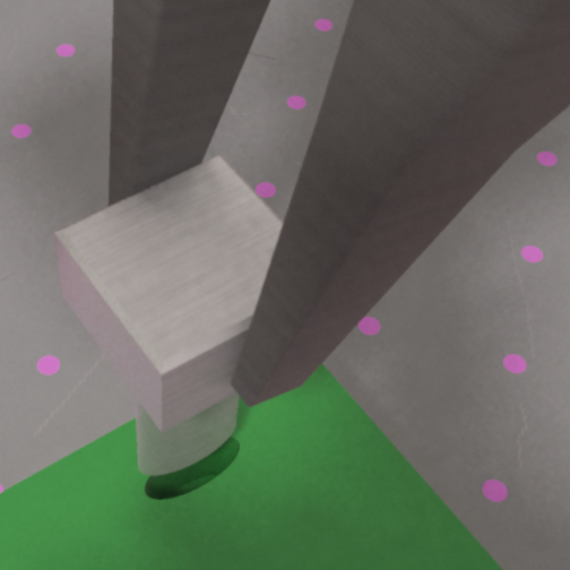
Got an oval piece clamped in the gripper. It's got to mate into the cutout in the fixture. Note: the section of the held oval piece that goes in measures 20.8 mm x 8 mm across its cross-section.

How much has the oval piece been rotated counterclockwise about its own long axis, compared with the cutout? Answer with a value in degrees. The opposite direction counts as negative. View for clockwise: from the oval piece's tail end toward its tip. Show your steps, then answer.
Across its tip, its midline runs from [141, 470] to [233, 418]
Matched to the cutout, that would run from [141, 470] to [232, 418]
So it's rolled about 1° clockwise
Final answer: -1
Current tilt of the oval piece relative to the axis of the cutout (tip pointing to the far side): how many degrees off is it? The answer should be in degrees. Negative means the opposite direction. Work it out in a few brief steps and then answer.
If it were straight, the oval piece would be seen about 29° from end-on
It's seen about 29° from end-on
Its tail end leans 29 - 29 = 0°
Final answer: 0
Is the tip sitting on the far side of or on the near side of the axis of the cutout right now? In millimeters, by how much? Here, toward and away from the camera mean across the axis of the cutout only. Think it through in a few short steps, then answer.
Tip at [187, 444], cutout at [192, 467]
Gap along the axis ≈ 10.7 mm
Pushed straight in, it lands at [185, 470]
Its miss has a component of 3.9 px to the near side
Scale that way ≈ 4.65 px/mm
Offset = 3.9 / 4.65 = 0.8 mm
Final answer: 0.8 mm to the near side
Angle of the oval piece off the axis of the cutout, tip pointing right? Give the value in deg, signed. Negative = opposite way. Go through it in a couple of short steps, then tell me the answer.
Tip at [187, 444]
50 mm back along its center line: [192, 274]
If it were straight, that would be at [200, 278]
The difference has a component of 7.4 px left
At about 6.88 px/mm, that's 7.4 / 6.88 = 1.1 mm
Its tail end leans asin(1.1 / 50) = 1° that way, so its tip points right
Final answer: 1
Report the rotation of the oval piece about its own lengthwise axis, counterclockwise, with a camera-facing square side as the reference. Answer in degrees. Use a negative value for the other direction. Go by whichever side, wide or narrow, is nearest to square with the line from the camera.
35
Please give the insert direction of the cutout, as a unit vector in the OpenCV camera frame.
[0.00, 0.56, 0.83]
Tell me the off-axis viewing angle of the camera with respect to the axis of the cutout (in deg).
27
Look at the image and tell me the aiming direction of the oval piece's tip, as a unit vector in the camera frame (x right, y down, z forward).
[0.02, 0.57, 0.82]
